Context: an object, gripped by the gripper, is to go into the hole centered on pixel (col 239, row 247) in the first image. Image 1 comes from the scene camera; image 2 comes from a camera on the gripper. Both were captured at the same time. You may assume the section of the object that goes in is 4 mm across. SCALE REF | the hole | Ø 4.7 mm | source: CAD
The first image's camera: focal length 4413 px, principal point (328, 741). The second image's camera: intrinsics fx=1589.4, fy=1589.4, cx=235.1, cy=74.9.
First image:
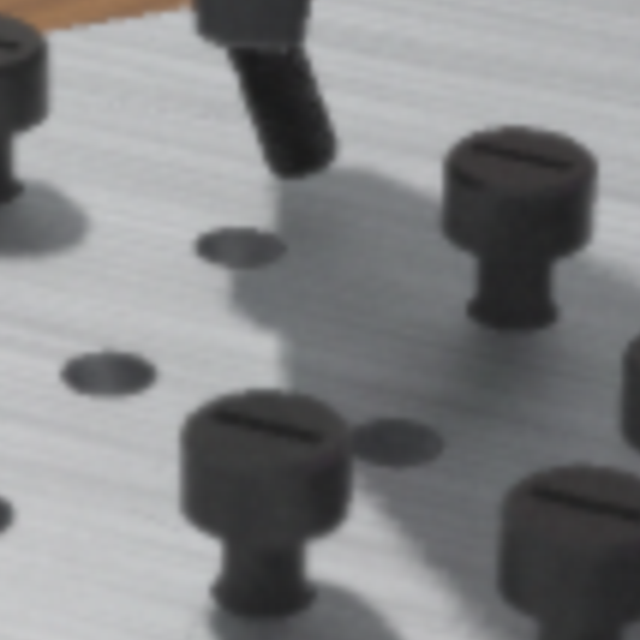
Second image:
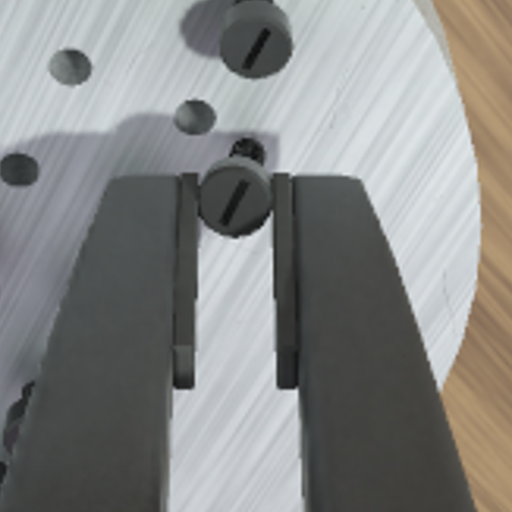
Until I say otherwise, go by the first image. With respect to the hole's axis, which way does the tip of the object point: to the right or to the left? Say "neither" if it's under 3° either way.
right
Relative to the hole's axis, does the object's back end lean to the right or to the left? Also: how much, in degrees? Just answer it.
left, 18°
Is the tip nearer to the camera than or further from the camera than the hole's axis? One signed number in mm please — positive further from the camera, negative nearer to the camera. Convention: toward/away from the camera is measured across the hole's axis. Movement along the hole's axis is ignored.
6.0
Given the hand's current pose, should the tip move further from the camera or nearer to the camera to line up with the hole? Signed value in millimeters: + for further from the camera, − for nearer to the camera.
-6.0
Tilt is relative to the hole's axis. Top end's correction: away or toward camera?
away
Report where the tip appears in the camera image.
(304, 159)
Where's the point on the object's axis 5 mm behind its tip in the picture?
(276, 79)
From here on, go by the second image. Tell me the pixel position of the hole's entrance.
(194, 117)
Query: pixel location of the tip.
(248, 153)
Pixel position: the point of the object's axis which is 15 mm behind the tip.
(237, 192)
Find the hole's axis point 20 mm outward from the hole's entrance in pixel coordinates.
(192, 223)
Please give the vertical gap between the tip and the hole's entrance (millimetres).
2.1 mm
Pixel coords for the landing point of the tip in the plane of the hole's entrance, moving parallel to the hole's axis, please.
(247, 143)
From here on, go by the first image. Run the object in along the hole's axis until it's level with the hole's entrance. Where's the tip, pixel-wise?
(303, 196)
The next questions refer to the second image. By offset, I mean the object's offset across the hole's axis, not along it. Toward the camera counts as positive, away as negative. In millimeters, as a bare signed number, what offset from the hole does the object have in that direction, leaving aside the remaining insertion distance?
-3.4
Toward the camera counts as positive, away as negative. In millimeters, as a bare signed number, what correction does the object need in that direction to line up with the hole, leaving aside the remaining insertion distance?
3.4
